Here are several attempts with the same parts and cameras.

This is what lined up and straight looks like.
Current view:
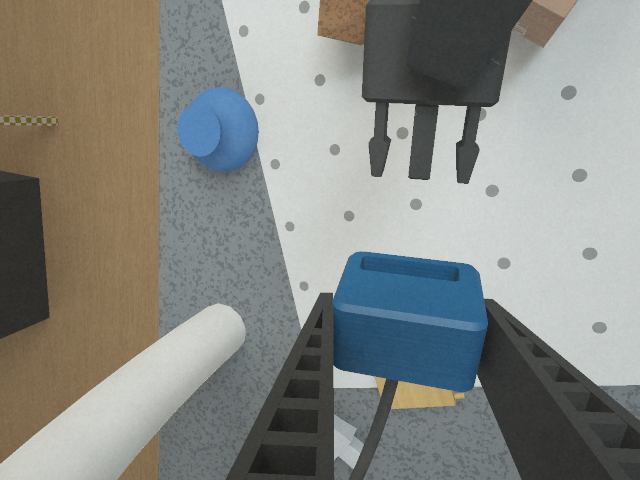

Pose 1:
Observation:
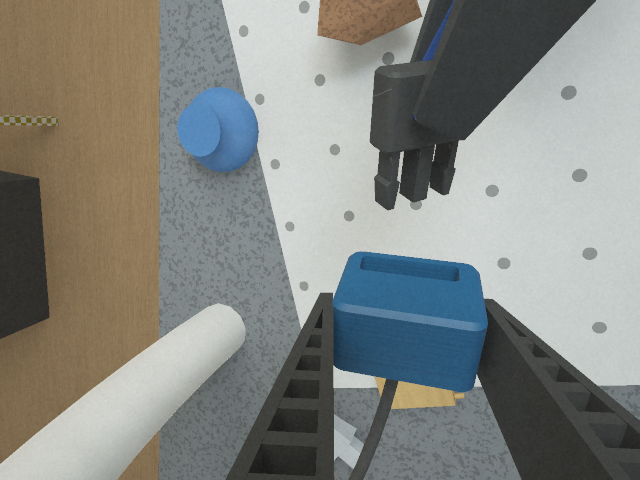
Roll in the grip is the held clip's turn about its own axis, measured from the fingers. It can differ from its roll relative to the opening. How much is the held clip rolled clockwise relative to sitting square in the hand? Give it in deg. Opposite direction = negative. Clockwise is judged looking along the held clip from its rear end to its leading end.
-29

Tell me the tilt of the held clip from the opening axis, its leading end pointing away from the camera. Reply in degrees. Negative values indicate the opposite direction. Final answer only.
6

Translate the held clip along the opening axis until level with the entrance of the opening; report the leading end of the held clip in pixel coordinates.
[408, 235]

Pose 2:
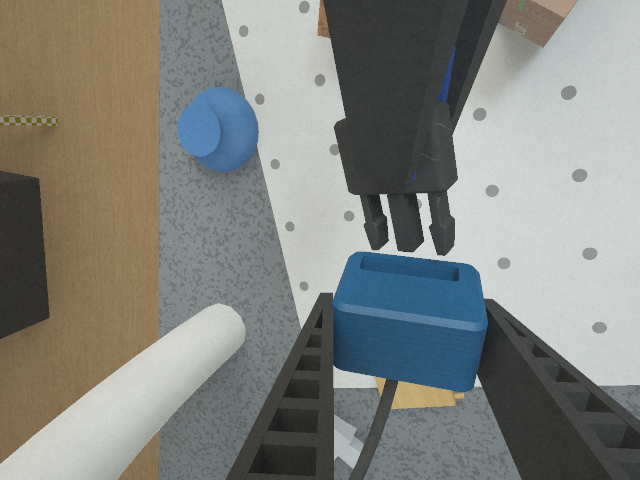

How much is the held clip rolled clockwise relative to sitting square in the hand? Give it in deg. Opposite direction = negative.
-1

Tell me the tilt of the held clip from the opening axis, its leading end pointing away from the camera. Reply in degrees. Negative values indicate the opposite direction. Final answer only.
-1

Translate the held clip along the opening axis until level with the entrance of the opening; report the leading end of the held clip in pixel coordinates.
[410, 257]

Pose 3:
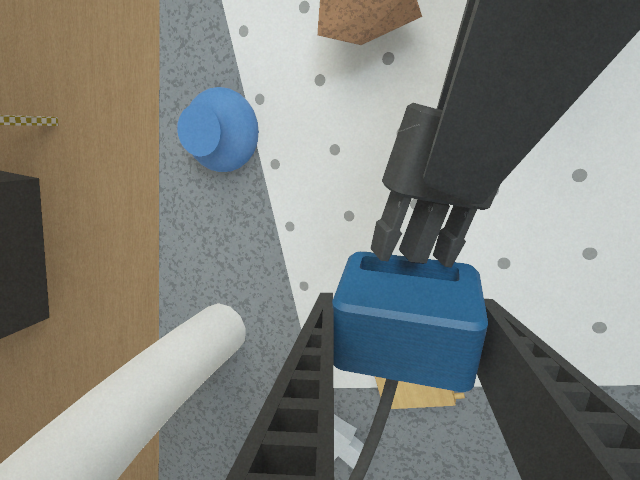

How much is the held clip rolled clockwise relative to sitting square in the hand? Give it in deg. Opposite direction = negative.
-31

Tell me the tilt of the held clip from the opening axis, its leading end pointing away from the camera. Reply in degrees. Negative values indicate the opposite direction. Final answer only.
-7

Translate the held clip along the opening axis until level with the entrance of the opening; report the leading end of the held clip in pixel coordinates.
[410, 268]

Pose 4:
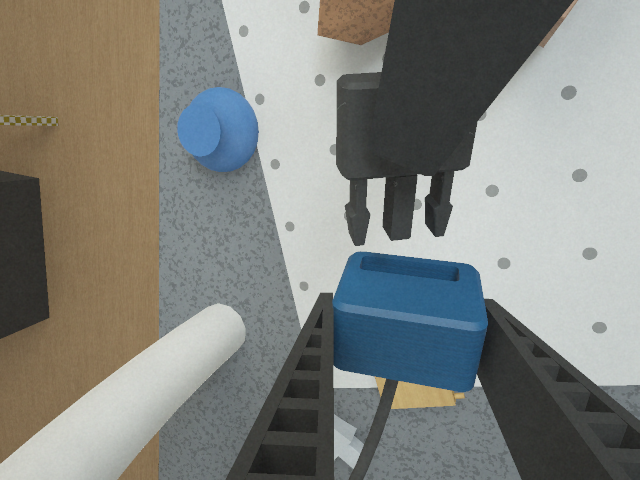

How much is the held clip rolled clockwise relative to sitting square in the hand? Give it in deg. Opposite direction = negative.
-30

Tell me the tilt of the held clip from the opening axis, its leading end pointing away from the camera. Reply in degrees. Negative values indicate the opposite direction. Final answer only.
6

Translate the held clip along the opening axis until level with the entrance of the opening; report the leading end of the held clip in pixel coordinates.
[391, 277]

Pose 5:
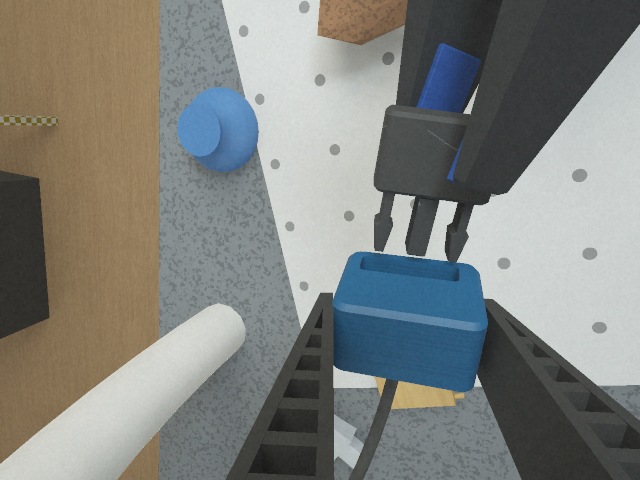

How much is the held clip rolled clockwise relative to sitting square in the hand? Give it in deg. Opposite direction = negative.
29

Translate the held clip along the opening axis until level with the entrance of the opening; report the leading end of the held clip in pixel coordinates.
[413, 258]

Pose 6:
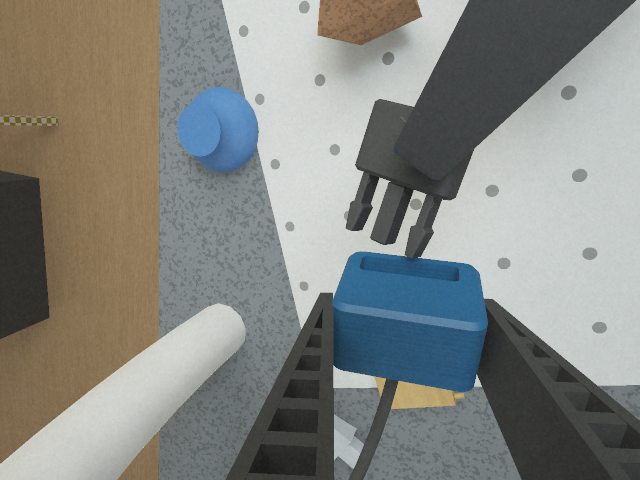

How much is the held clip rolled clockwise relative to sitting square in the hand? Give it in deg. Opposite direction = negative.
25

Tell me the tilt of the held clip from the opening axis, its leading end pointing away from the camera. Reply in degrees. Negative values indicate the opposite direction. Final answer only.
-15

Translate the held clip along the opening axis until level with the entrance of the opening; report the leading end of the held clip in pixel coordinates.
[381, 250]

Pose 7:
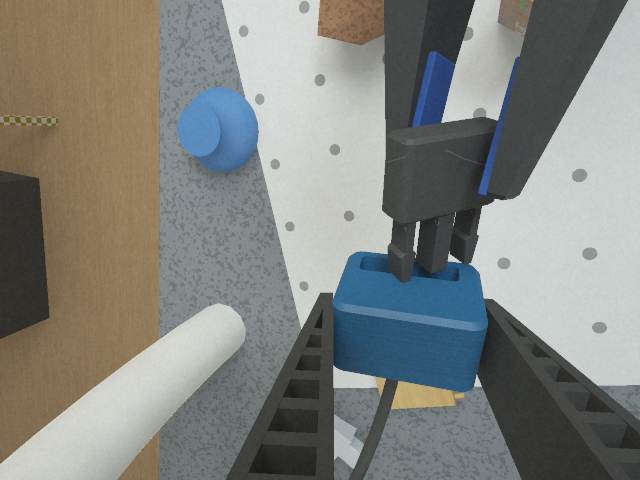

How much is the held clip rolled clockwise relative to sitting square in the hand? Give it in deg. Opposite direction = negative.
28

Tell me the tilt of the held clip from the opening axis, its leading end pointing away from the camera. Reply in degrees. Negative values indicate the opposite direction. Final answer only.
3

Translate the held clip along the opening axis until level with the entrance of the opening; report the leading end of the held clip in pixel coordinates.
[430, 268]
